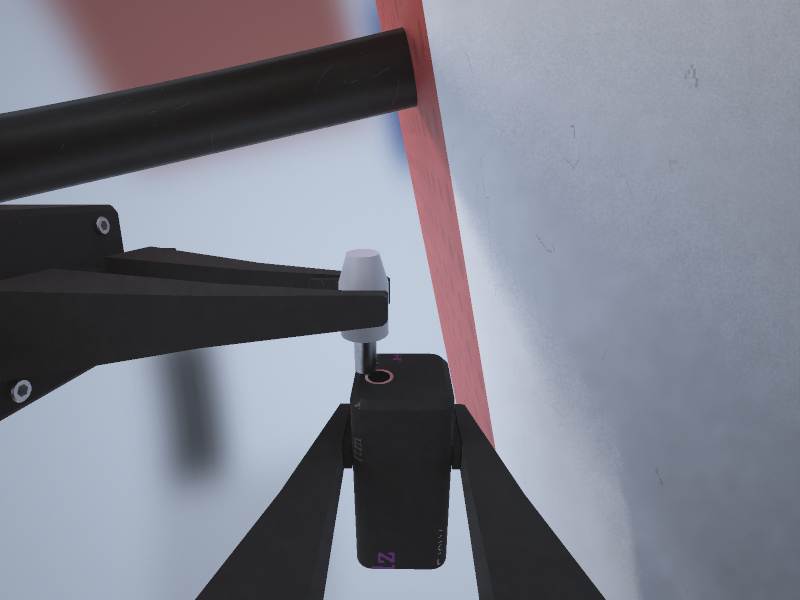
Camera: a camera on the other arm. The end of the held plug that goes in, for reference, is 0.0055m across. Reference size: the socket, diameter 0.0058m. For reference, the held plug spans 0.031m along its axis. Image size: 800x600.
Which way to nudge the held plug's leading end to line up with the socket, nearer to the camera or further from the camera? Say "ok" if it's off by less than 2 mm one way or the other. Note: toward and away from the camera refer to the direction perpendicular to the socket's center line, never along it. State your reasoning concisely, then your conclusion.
Tip at (366, 371), socket at (379, 376)
Gap along the axis ≈ 2.2 mm
Pushed straight in, it lands at (366, 379)
Its miss has a component of 1.9 px nearer to the camera
Scale that way ≈ 2.02 px/mm
Offset = 1.9 / 2.02 = 0.9 mm
Answer: ok
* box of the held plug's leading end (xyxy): [358, 367, 373, 375]
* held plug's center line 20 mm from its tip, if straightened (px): (363, 297)
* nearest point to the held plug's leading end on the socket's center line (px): (378, 369)
